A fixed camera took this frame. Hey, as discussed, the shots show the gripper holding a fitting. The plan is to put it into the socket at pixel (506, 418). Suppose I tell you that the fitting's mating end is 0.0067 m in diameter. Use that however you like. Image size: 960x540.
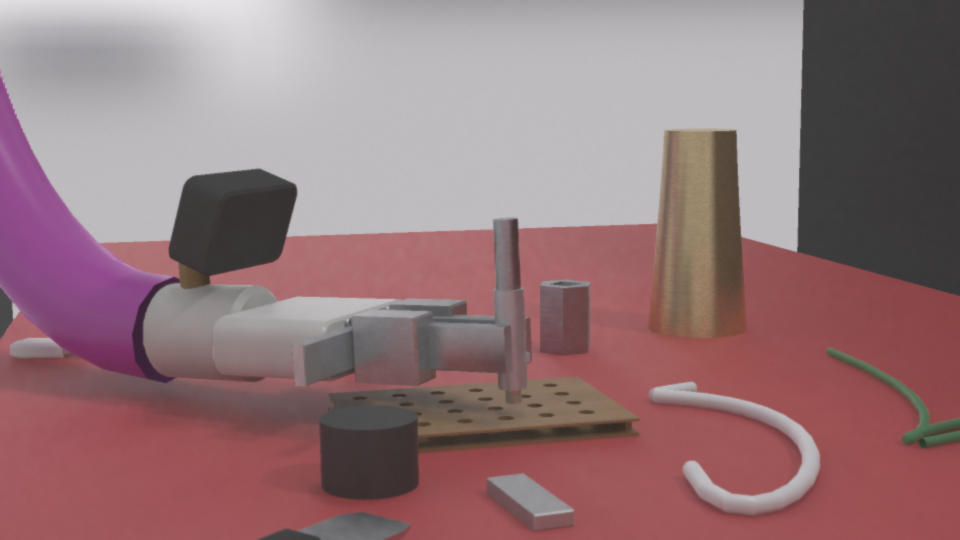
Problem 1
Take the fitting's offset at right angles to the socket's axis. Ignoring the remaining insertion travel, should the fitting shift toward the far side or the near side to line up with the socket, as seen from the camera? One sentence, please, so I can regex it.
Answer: It should shift toward the near side.

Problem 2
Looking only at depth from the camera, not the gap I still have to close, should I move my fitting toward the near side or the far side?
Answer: Toward the near side.

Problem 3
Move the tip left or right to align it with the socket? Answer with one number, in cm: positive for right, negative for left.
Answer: -0.32

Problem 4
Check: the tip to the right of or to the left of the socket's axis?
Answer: Right

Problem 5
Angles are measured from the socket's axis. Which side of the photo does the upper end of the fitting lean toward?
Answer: The left.

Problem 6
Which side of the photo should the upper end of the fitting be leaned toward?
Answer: The right.
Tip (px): (513, 402)
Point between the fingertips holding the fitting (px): (518, 344)
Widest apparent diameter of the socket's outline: 16 px
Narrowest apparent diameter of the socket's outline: 4 px
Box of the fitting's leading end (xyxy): [505, 400, 521, 404]
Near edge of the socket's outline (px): (506, 420)
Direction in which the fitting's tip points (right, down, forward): [0.05, 0.99, 0.12]
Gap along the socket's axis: 0.53 cm
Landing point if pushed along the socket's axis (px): (513, 414)
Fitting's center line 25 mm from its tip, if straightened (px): (513, 343)
